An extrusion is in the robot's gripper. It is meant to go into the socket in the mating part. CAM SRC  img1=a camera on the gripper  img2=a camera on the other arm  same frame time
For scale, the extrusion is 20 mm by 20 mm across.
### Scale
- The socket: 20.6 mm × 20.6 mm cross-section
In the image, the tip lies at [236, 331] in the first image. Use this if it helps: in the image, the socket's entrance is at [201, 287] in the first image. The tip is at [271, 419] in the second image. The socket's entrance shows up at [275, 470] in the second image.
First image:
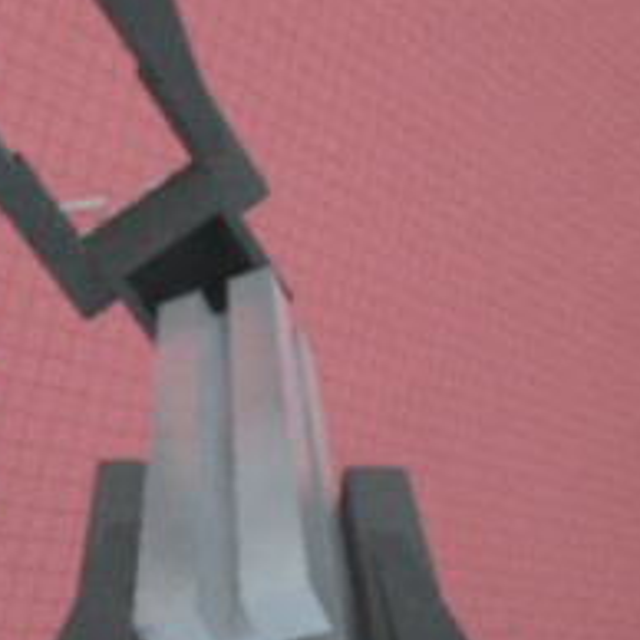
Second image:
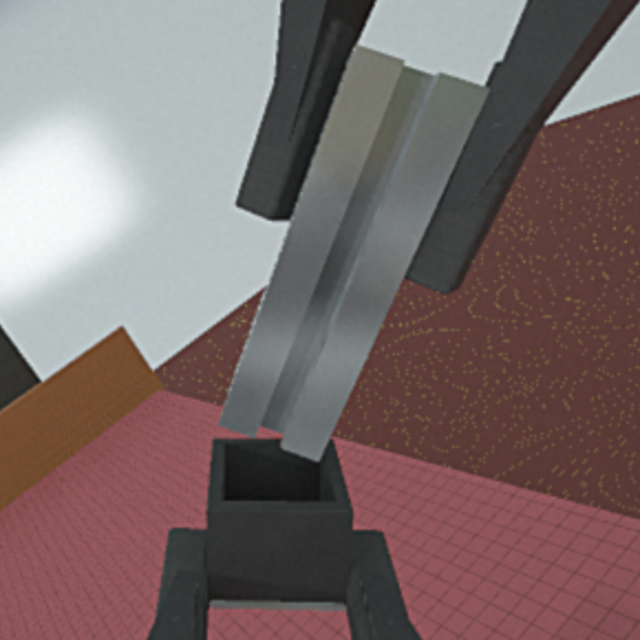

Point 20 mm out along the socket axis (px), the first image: [237, 333]
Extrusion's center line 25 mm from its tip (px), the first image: [241, 426]
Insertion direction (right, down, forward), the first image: [-0.19, -0.33, 0.93]
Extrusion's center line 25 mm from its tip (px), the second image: [317, 306]
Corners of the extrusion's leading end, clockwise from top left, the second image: [230, 383], [318, 415], [318, 461], [217, 425]
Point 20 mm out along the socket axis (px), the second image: [277, 376]
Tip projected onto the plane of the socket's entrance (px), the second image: [270, 451]
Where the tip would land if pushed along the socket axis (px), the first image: [224, 315]
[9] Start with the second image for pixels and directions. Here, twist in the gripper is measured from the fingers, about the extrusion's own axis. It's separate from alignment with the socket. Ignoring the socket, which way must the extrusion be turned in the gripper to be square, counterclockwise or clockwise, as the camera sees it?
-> It must be turned clockwise in the gripper.
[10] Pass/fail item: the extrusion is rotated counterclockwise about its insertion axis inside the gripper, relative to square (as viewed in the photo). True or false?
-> True
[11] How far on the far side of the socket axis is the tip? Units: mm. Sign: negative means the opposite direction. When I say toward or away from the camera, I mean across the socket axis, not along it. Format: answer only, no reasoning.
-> 7.1
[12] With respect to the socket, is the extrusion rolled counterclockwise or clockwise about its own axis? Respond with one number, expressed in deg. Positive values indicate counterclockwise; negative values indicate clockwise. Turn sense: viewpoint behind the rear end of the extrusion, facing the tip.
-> -7
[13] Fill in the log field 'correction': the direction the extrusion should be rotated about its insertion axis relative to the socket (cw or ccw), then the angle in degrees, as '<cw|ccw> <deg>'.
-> ccw 7
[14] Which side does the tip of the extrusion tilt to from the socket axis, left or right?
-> Left
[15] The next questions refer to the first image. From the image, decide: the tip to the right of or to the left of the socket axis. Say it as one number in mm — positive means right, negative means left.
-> 4.4
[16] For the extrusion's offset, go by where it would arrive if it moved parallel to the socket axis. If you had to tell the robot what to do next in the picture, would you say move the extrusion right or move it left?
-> I'd say move it left.
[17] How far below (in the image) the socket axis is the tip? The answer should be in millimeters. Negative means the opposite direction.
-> 5.7
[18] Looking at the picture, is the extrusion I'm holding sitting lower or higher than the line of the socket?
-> lower
